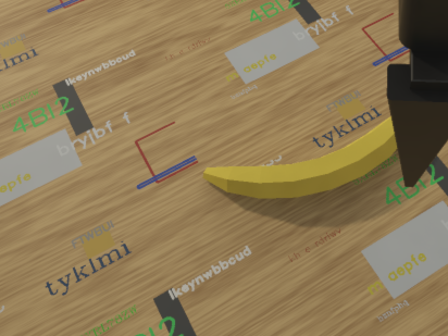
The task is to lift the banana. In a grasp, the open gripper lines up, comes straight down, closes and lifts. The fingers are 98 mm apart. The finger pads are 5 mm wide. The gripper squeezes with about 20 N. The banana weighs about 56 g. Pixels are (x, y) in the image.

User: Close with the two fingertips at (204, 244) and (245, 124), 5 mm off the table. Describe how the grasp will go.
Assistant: It's held firmly, and lifts cleanly.
